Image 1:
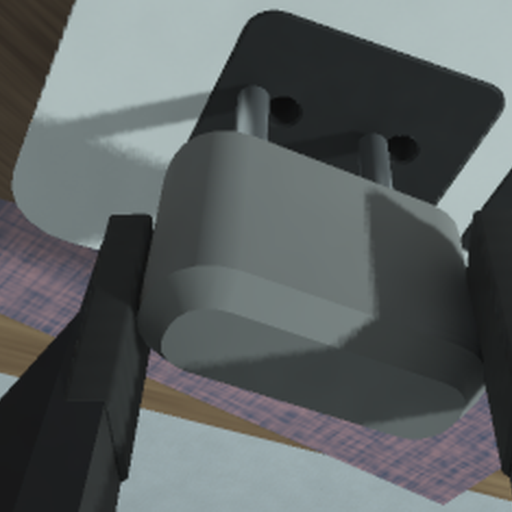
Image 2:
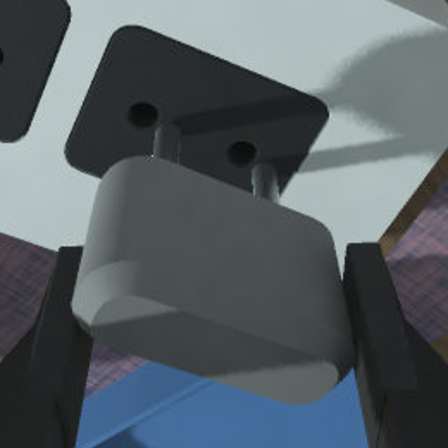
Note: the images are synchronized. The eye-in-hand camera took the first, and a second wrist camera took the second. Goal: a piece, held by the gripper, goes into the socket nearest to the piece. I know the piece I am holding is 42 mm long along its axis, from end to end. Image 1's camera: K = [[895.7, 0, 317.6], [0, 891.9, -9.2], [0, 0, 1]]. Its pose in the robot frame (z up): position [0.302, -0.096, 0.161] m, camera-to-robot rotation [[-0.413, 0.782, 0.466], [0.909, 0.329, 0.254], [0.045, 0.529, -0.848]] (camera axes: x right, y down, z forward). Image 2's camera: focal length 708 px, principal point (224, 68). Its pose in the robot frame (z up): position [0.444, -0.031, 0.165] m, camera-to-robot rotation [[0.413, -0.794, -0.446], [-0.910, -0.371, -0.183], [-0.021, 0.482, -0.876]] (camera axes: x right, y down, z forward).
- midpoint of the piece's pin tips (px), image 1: (314, 119)
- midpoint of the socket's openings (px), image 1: (342, 131)
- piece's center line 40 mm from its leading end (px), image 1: (317, 360)
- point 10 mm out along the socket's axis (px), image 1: (347, 180)
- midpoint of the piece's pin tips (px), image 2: (217, 151)
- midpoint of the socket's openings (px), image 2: (193, 135)
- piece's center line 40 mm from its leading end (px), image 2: (218, 339)
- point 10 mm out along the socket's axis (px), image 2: (190, 170)
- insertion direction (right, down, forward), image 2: [0.02, -0.48, 0.88]
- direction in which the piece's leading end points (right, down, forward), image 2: [-0.01, -0.51, 0.86]
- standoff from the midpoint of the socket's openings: 0.6 mm
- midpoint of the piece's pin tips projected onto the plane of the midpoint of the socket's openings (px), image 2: (217, 149)
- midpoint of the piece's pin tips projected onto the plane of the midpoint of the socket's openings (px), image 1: (313, 117)

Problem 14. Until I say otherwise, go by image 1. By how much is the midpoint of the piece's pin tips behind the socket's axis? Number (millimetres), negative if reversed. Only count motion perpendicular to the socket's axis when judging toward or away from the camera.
-3.2

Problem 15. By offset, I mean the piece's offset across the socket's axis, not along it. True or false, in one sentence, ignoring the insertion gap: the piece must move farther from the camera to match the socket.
True, it must move farther from the camera.

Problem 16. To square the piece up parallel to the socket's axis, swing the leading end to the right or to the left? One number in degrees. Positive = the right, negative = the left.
-2

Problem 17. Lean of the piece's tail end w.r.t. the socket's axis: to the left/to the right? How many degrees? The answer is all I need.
left, 2 degrees

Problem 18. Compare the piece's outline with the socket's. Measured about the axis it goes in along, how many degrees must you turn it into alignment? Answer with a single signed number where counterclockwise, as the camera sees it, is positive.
+3 degrees

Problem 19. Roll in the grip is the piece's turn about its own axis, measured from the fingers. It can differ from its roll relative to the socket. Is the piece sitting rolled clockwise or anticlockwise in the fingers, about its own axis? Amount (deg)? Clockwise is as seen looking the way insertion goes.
clockwise, 27 degrees

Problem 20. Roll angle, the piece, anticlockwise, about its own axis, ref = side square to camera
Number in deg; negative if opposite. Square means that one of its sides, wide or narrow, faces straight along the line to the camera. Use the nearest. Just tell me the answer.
-28

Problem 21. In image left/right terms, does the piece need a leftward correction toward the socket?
No

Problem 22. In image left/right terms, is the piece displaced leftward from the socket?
Yes

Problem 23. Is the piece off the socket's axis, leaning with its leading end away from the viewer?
yes

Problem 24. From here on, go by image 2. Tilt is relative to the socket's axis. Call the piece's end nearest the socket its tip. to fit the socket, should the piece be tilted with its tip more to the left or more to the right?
right

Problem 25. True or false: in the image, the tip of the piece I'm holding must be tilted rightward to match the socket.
True

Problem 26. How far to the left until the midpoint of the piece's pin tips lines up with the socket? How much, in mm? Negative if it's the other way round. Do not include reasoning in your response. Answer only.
4.3
